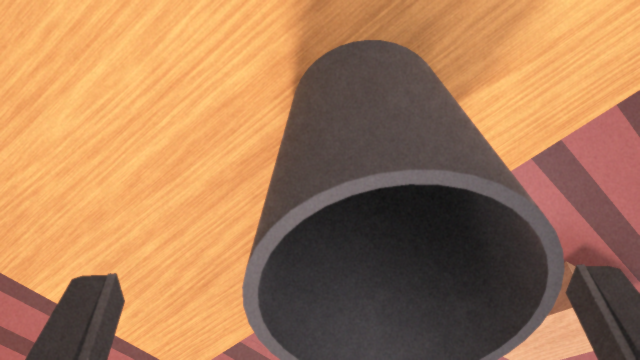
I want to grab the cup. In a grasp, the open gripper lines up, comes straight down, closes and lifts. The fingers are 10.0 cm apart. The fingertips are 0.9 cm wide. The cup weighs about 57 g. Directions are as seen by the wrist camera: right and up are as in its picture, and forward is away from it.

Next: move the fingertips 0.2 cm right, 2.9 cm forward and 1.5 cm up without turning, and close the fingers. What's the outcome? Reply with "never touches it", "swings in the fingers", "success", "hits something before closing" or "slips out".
success

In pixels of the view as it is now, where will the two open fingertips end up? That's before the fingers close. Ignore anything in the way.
(166, 212) and (532, 207)

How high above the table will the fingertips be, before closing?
5.3 cm

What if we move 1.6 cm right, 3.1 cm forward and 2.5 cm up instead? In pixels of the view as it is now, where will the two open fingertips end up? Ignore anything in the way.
(219, 172) and (579, 168)

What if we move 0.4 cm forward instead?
(127, 283) and (563, 275)
